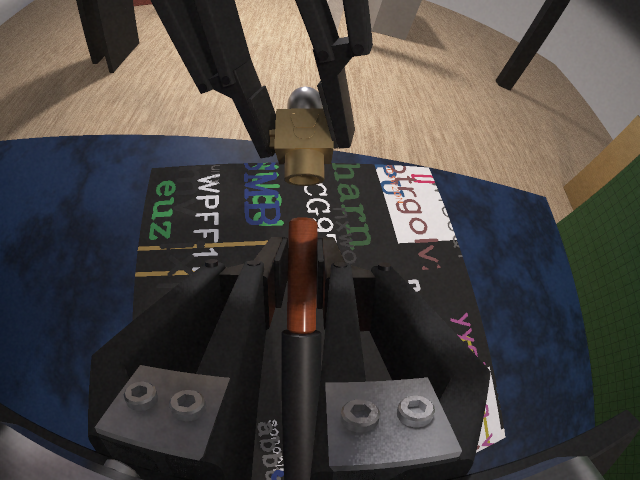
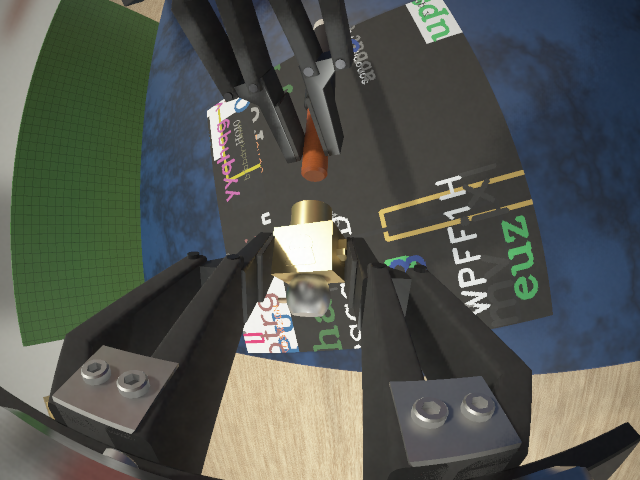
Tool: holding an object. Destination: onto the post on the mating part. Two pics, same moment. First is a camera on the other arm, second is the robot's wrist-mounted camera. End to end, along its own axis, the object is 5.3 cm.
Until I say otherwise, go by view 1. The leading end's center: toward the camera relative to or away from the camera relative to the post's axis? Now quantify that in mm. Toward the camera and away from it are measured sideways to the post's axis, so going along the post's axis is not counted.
Toward, 0.1 mm
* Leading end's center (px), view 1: (304, 180)
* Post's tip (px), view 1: (303, 219)
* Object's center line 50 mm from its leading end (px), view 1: (305, 98)
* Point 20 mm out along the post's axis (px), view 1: (304, 181)
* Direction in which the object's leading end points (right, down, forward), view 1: [0.00, 0.99, -0.11]
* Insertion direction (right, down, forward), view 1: [-0.02, 0.99, -0.10]
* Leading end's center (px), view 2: (311, 209)
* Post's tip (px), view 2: (314, 176)
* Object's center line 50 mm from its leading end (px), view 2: (307, 307)
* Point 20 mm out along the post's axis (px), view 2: (311, 208)
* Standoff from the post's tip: 20.5 mm
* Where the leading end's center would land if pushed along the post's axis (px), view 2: (314, 176)
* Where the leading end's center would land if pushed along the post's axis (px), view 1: (303, 219)
